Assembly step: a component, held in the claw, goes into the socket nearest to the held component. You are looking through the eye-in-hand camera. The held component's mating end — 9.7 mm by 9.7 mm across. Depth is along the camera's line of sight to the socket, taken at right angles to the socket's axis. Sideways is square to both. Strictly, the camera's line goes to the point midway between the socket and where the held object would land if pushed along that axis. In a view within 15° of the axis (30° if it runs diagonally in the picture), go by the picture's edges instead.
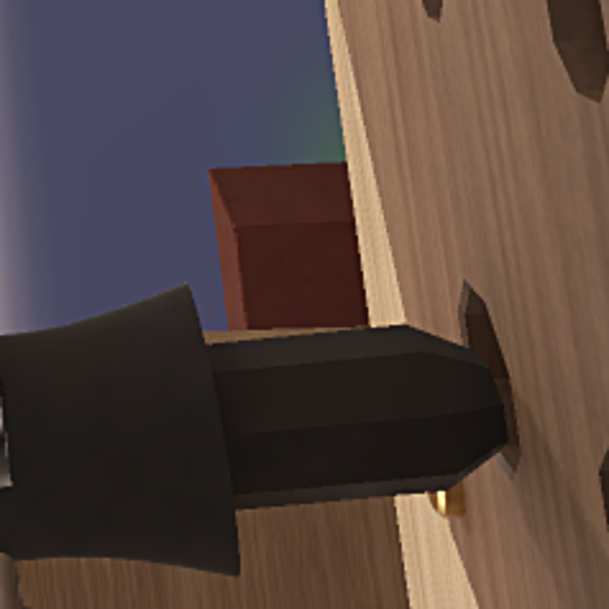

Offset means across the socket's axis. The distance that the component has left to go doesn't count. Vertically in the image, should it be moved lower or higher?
Higher
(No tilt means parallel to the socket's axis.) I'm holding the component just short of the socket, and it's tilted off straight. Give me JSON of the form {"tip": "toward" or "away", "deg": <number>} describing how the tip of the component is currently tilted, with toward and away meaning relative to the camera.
{"tip": "away", "deg": 3}
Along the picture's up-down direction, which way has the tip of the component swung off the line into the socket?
Upward
